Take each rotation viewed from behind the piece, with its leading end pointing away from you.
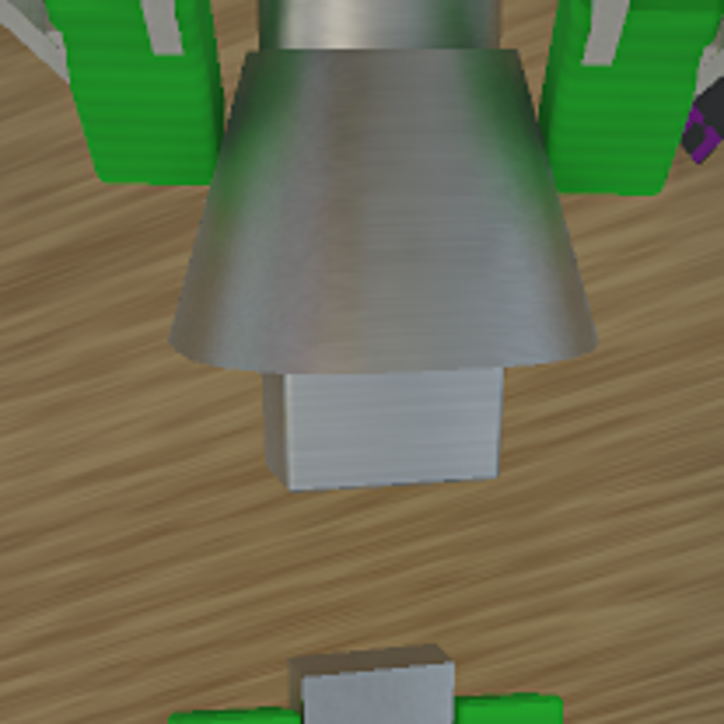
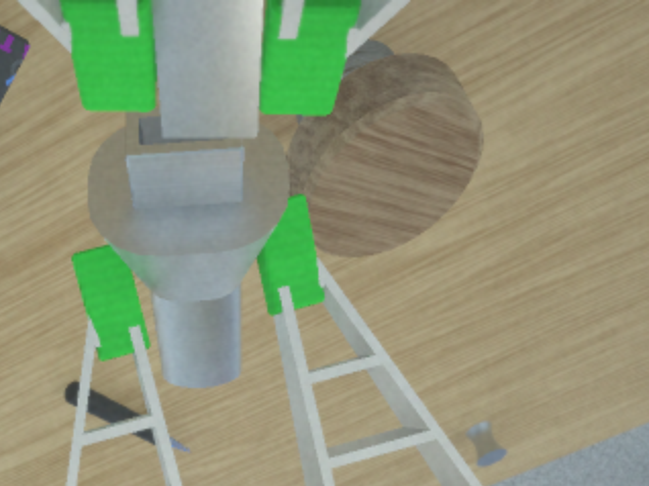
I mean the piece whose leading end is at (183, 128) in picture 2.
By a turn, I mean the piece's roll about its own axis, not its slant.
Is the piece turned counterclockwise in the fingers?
Yes
